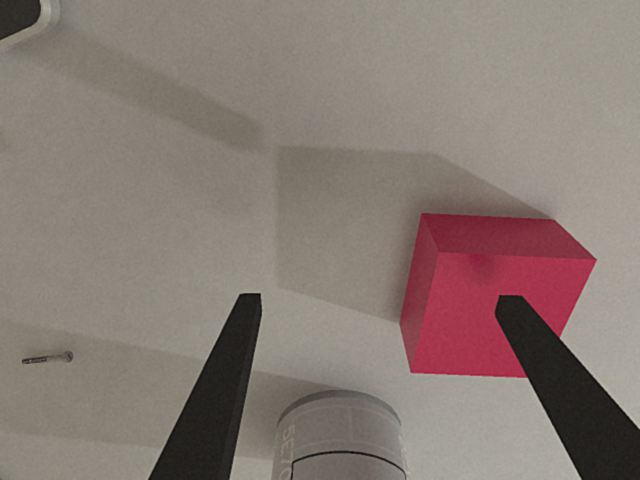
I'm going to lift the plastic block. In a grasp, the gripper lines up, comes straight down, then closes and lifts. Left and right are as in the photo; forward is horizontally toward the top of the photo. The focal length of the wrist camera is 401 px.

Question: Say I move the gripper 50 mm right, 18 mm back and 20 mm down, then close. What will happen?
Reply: It's held firmly, and lifts cleanly.

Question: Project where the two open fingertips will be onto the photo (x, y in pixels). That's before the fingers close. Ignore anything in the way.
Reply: (397, 306) and (594, 307)

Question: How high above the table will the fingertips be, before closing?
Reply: 24 mm

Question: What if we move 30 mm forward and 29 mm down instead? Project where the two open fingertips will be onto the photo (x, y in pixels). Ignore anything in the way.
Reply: (266, 184) and (485, 185)
